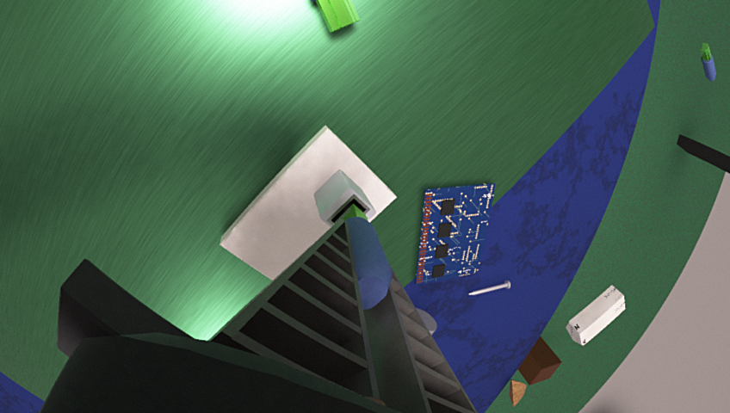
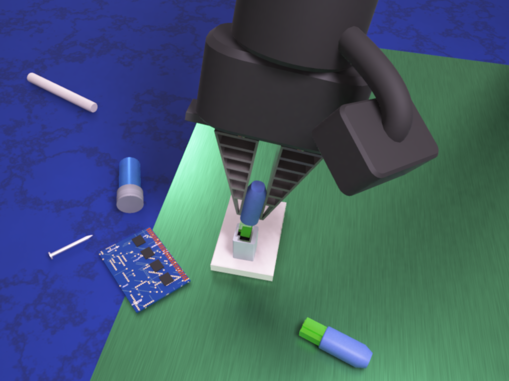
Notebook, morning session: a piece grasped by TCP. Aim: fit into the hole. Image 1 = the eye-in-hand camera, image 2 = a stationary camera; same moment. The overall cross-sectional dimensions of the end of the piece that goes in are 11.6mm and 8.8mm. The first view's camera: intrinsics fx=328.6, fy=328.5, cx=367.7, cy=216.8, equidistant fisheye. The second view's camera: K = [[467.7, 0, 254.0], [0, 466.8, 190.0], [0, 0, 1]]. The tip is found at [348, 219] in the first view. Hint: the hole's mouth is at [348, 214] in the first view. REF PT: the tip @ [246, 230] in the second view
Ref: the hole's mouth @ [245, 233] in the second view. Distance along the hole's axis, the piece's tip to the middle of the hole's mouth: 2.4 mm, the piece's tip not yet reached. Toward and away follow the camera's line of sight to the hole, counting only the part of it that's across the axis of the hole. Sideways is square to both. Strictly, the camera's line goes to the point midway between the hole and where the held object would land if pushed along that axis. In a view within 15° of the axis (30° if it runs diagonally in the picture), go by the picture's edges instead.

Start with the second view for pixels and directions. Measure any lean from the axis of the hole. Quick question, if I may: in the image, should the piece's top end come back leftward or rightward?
It should come back 8° leftward.
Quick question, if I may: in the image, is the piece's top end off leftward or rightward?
It is off 8° rightward.
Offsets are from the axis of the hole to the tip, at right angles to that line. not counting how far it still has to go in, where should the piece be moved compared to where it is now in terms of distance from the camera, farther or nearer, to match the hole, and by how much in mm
nearer, 0.9 mm
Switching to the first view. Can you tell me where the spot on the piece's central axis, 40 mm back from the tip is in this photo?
[363, 277]
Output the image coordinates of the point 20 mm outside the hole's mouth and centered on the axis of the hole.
[361, 241]
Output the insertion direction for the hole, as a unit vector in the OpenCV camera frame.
[-0.26, -0.45, 0.85]
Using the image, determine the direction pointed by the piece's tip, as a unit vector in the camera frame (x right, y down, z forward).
[-0.15, -0.39, 0.91]
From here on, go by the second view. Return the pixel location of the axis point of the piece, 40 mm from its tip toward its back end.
[256, 193]
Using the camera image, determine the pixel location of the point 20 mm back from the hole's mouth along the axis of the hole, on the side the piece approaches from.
[246, 215]
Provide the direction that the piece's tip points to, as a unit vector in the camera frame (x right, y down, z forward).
[-0.18, 0.66, 0.73]
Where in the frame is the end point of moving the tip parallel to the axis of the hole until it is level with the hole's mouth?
[245, 232]
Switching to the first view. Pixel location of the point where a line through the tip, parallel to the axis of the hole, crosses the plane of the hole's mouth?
[347, 216]
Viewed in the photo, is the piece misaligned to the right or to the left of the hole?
Left
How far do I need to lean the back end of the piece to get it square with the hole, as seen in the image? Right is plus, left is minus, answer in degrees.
4°
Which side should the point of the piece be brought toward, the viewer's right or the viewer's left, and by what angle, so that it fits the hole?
The viewer's left, 4°
